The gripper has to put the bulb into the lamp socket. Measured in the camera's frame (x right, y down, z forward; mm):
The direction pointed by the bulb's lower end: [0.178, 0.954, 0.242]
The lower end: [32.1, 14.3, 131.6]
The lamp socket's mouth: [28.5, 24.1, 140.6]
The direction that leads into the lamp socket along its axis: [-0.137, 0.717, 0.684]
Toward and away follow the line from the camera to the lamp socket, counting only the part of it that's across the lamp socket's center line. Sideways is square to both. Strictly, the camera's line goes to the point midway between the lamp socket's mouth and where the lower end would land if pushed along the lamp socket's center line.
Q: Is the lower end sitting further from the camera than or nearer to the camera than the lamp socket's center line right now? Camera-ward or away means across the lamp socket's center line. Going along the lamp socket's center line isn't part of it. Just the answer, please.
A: further
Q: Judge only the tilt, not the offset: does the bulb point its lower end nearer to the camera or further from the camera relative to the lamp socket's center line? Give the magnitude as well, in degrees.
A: nearer, 19°
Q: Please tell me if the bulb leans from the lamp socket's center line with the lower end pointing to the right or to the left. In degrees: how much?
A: right, 29°
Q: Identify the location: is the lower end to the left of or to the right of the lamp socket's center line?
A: right
